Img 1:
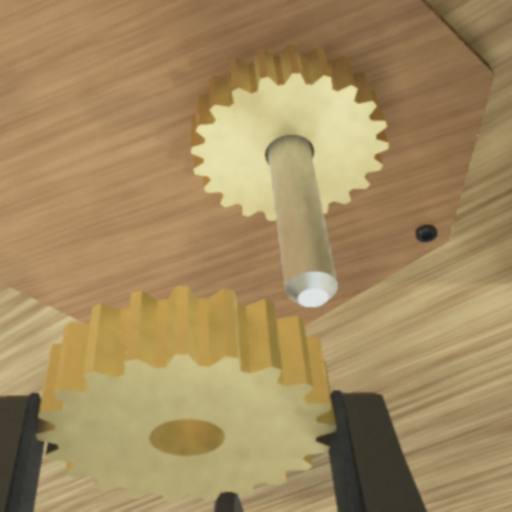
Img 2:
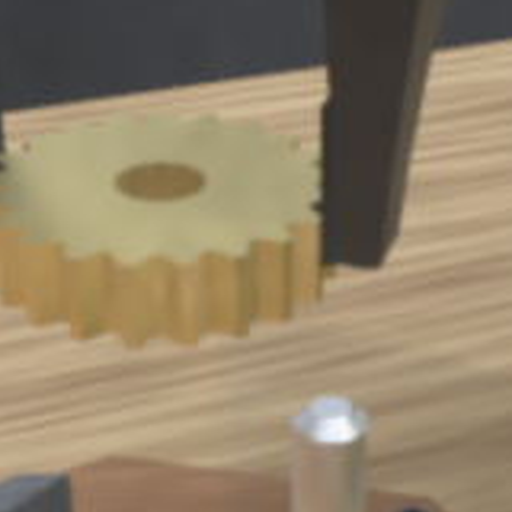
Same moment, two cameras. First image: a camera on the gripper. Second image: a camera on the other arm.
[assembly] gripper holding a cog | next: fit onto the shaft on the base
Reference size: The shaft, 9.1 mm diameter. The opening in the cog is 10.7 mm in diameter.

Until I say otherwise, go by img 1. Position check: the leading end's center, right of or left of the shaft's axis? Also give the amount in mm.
left, 21.0 mm
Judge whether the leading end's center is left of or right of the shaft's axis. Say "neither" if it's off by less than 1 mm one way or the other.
left
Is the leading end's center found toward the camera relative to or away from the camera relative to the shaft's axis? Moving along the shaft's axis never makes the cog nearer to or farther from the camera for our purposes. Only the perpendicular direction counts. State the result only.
toward
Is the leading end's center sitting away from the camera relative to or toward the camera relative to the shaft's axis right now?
toward
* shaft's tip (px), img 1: (312, 297)
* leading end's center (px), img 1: (187, 372)
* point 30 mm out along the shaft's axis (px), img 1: (341, 476)
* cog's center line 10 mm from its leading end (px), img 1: (187, 436)
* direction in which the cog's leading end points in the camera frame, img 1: [-0.02, -0.64, 0.77]
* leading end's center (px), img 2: (164, 259)
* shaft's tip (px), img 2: (330, 407)
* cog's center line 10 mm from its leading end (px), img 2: (160, 182)
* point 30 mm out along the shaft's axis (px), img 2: (333, 180)
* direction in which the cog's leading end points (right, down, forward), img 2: [-0.04, 0.84, 0.55]
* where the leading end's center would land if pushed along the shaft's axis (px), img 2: (169, 369)
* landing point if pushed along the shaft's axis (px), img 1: (187, 288)
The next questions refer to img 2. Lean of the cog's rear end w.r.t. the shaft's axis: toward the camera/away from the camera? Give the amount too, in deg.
0°
